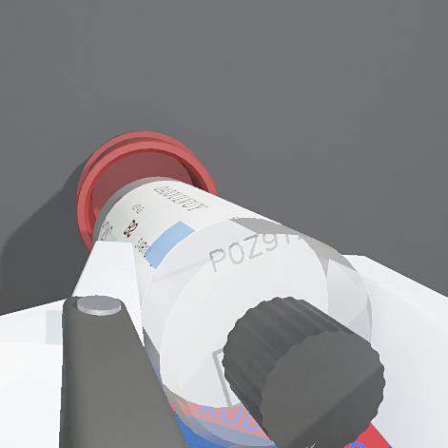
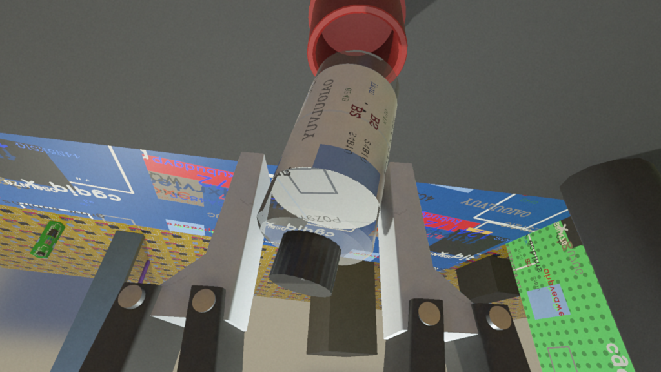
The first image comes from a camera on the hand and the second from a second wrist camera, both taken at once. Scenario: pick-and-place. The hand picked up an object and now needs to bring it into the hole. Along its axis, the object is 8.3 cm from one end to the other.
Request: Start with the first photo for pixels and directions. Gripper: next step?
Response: Tilt the object's back end 11 deg left, pivoting on its leading end. Move the object 2.7 mm up in the image. Then slide it straight in.
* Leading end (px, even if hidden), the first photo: (153, 238)
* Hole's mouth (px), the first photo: (148, 213)
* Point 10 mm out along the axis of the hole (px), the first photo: (150, 218)
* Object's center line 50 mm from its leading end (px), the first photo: (223, 302)
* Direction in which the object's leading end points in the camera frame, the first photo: [-0.21, -0.20, 0.96]
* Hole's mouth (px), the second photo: (356, 57)
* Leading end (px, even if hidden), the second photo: (357, 86)
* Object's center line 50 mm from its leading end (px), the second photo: (328, 185)
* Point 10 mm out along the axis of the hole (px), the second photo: (356, 70)
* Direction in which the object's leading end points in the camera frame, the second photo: [0.23, -0.81, 0.53]
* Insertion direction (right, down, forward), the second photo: [0.05, -0.84, 0.54]
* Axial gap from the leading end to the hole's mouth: 23.7 mm
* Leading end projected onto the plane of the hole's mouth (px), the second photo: (357, 51)
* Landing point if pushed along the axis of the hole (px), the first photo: (148, 221)
